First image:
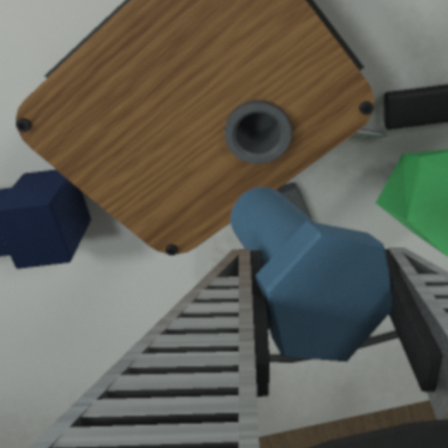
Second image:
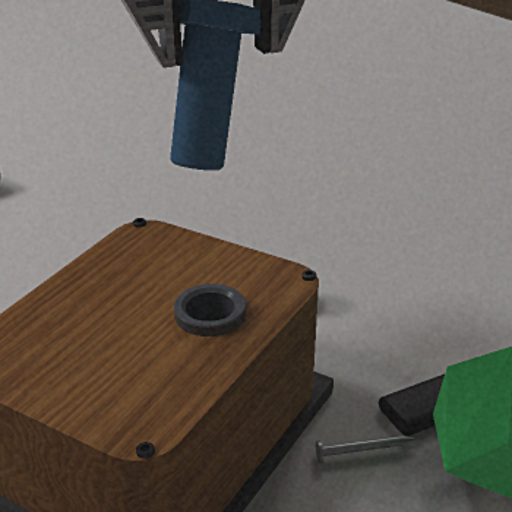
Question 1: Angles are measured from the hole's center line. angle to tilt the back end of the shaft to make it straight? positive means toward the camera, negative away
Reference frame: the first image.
-14.7°
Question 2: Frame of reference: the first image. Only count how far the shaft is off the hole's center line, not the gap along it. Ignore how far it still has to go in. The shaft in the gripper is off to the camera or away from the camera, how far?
To the camera, 0.9 mm.
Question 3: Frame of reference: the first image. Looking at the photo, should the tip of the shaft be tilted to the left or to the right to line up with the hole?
To the right.
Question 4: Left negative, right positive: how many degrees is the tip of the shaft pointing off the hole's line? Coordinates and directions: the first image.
-16.0°
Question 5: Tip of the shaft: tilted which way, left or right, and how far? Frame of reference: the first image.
16.0° to the left
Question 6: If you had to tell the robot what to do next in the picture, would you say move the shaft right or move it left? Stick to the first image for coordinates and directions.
I'd say move it right.
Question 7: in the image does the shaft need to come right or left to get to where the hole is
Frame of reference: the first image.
right
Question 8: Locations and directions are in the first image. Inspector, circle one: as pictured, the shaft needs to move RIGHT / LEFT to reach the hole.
Right
